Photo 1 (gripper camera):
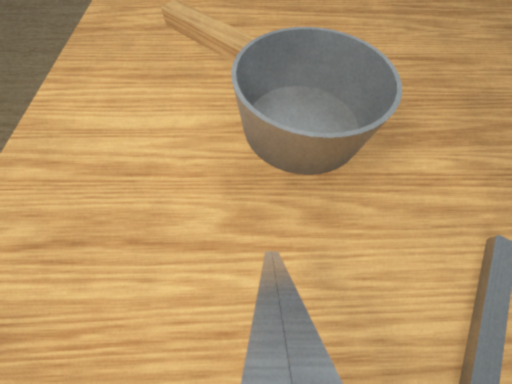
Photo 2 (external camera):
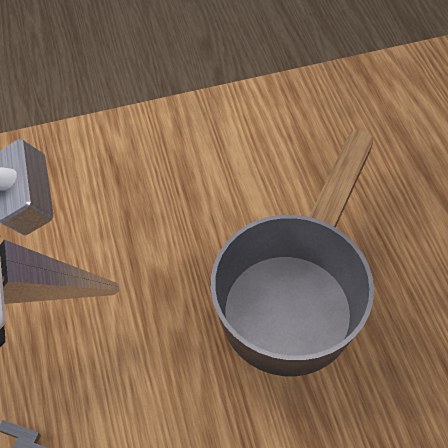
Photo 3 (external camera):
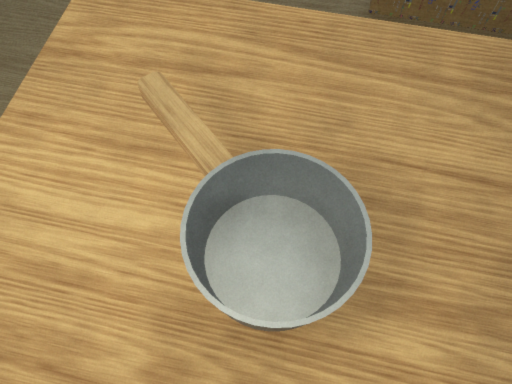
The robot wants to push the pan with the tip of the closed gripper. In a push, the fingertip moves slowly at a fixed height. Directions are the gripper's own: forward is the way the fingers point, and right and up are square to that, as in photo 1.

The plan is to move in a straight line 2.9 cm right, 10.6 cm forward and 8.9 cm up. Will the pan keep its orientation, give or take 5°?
Yes

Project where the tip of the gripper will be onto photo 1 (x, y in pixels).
(302, 82)

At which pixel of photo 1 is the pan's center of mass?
(299, 104)

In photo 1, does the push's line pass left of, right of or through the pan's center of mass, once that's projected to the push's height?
Through it

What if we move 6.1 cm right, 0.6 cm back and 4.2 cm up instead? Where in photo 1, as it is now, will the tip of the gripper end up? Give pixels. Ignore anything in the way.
(413, 186)
